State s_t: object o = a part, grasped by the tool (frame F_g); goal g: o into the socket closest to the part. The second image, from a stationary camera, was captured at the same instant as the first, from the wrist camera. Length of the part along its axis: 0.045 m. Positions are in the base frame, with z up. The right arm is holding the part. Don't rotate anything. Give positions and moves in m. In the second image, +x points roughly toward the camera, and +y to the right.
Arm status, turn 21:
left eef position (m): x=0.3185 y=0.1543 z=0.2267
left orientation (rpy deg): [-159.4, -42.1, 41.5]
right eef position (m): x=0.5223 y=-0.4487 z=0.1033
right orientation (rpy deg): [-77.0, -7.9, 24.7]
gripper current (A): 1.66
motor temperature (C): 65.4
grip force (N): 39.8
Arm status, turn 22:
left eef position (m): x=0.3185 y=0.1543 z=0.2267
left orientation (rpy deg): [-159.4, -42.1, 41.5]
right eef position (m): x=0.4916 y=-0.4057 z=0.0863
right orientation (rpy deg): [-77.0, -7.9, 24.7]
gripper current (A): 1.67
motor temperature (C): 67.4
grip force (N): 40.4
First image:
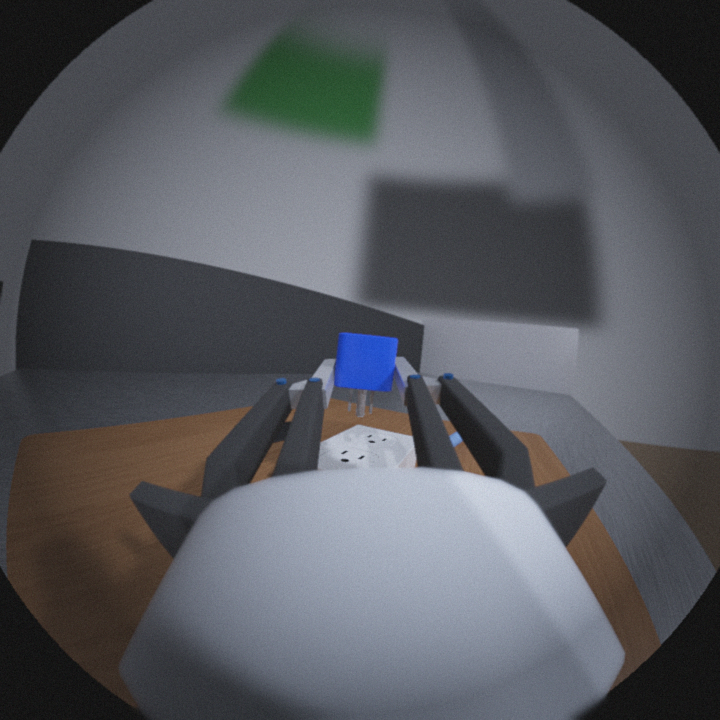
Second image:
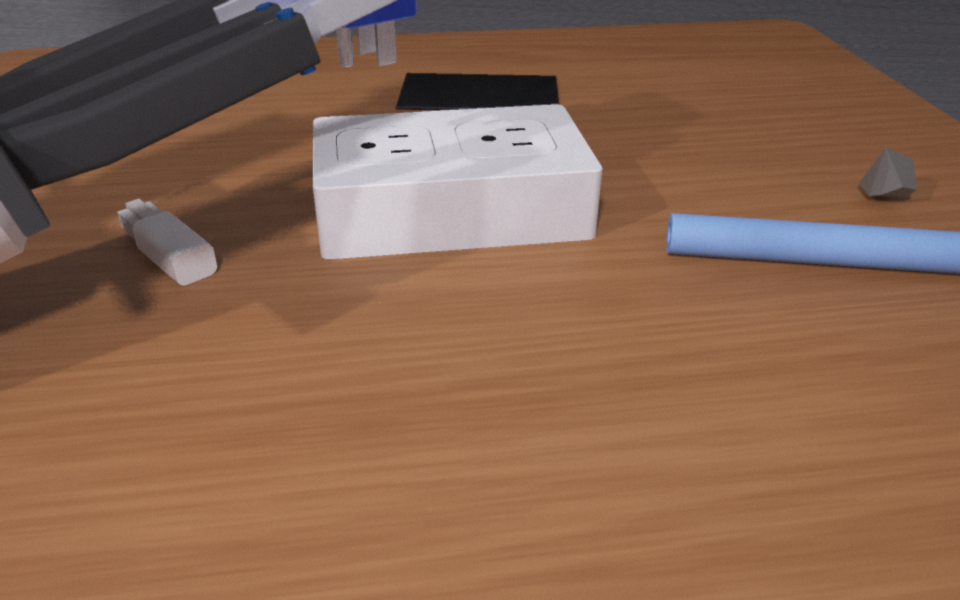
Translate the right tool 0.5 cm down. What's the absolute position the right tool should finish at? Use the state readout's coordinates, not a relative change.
x=0.4916 y=-0.4057 z=0.0813
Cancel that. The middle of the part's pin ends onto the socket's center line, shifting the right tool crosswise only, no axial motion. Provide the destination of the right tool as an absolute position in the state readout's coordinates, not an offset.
x=0.4851 y=-0.4000 z=0.0863
